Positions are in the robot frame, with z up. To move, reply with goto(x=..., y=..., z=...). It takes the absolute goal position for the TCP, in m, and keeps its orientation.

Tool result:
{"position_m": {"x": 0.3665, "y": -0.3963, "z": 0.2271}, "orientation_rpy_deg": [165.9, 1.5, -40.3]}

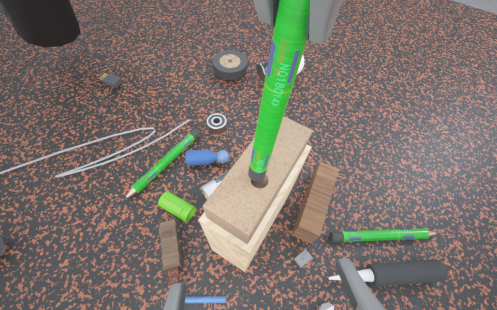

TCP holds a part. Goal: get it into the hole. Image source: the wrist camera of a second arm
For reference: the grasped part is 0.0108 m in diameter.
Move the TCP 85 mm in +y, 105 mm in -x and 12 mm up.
goto(x=0.2615, y=-0.3113, z=0.2391)
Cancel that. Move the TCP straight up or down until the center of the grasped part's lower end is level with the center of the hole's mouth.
goto(x=0.3665, y=-0.3963, z=0.2254)
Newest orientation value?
[165.9, 1.5, -40.3]
